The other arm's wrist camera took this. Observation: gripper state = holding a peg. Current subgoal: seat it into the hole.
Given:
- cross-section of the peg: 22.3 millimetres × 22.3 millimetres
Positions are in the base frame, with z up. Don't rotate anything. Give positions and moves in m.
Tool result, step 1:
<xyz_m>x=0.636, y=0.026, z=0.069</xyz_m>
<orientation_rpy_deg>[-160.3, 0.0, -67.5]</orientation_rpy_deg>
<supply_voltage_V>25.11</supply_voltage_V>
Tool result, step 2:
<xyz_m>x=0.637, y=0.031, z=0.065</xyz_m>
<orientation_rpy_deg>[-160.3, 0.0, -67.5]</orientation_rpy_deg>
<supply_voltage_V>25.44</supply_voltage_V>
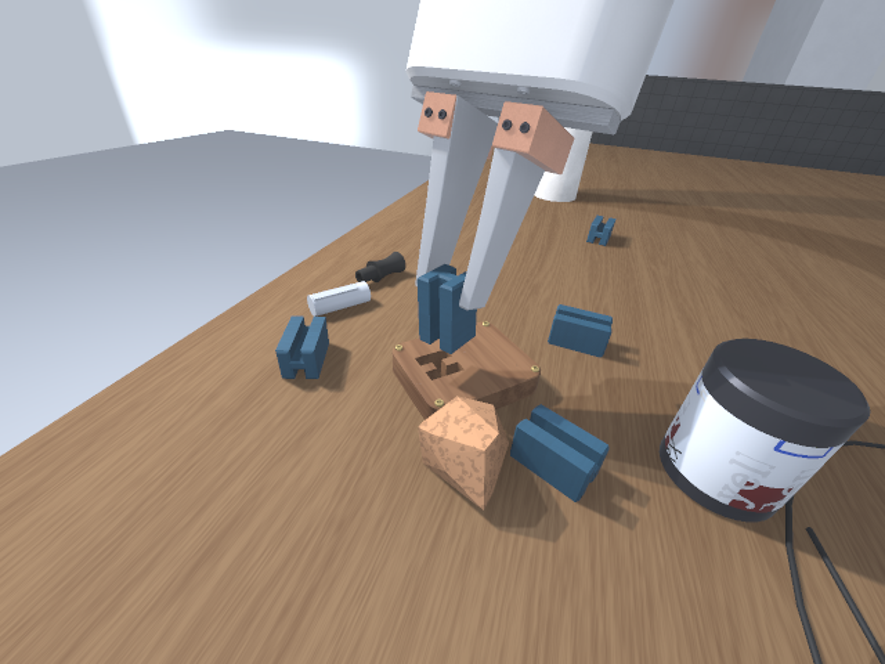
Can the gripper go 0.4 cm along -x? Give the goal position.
x=0.633, y=0.031, z=0.065
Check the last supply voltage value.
25.44 V
